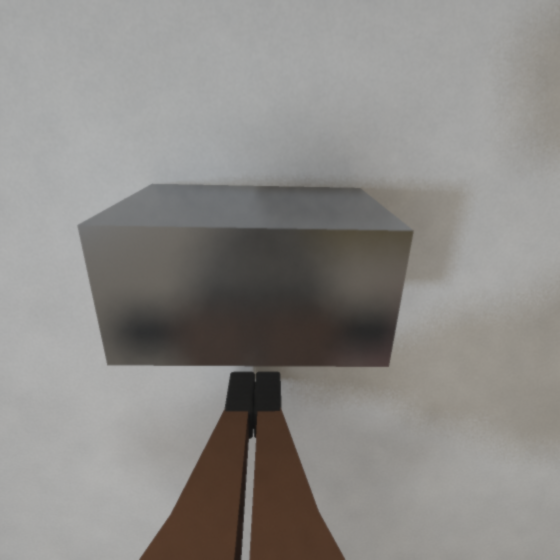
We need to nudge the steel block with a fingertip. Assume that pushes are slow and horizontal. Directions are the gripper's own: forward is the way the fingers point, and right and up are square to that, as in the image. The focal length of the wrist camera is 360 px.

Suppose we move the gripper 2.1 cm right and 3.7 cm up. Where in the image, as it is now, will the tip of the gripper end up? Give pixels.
(344, 255)

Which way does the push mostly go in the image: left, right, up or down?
up

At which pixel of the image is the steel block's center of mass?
(253, 262)

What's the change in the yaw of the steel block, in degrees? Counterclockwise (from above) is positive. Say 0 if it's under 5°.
31

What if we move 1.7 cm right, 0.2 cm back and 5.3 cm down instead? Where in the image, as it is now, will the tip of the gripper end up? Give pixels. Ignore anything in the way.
(309, 516)

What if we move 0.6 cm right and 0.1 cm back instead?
(277, 386)

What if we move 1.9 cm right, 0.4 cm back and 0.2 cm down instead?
(328, 398)
